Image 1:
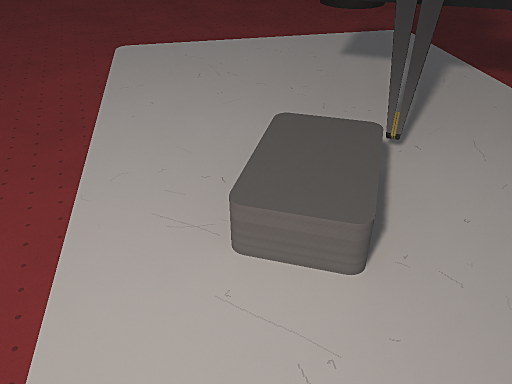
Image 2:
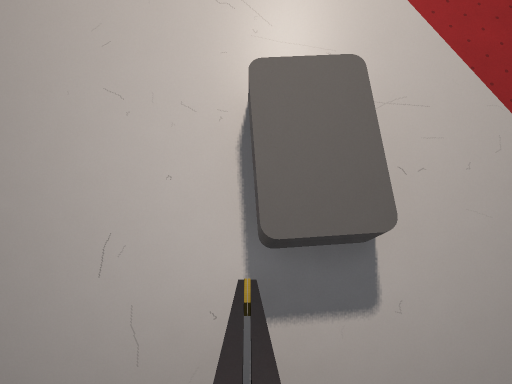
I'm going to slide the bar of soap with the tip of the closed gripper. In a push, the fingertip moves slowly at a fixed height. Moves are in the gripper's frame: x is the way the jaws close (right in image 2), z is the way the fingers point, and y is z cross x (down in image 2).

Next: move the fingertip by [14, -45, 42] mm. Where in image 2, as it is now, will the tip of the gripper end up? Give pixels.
[275, 155]

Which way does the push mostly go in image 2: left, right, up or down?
up

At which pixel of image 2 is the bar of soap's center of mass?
[312, 149]

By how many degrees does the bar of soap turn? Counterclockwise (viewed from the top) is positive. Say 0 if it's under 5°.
-16
